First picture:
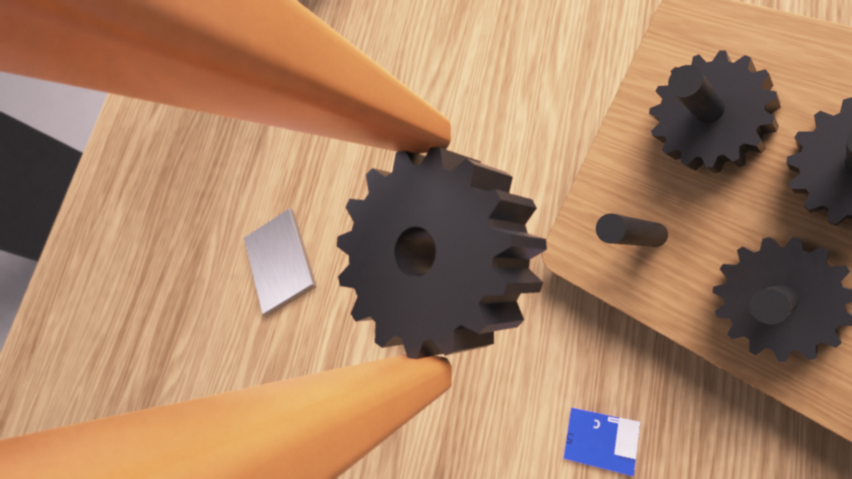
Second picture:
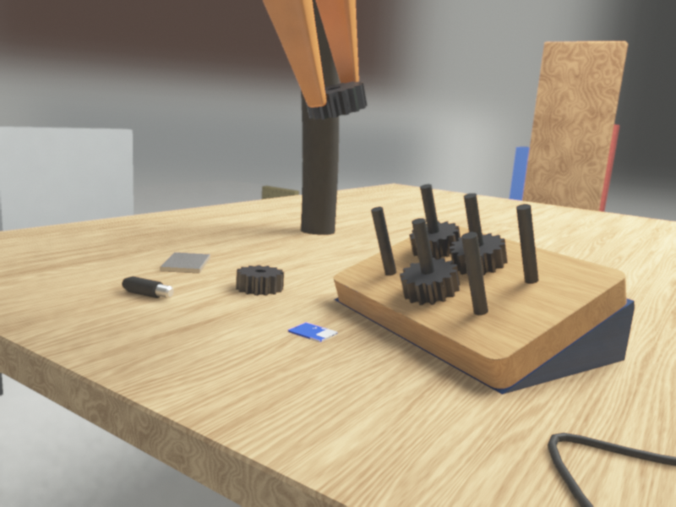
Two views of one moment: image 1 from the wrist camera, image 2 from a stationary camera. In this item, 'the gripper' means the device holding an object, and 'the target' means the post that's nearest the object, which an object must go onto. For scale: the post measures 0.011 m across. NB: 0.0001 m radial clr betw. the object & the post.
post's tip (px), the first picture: x=610, y=228
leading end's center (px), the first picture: x=457, y=254
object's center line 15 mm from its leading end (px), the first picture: x=422, y=252
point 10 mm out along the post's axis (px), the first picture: x=601, y=227
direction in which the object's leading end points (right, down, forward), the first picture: [0.56, 0.05, 0.83]
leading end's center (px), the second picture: x=338, y=111
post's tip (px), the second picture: x=376, y=208
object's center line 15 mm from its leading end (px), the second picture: x=334, y=92
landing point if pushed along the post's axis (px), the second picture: x=362, y=213
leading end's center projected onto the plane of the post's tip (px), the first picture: x=585, y=256
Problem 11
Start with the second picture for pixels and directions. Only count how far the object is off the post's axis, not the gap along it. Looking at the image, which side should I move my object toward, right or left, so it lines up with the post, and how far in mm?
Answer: Right, 13 mm
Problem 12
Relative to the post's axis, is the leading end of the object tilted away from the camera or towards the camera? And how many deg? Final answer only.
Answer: 0 deg
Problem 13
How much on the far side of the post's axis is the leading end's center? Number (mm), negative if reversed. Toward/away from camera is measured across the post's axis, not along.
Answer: -4
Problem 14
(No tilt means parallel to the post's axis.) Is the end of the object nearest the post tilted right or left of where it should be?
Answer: left
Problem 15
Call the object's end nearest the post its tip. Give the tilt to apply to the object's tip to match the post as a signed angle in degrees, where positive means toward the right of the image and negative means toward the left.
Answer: +2°
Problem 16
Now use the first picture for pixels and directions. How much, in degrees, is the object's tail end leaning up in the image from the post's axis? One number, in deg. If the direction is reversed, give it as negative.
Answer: +1
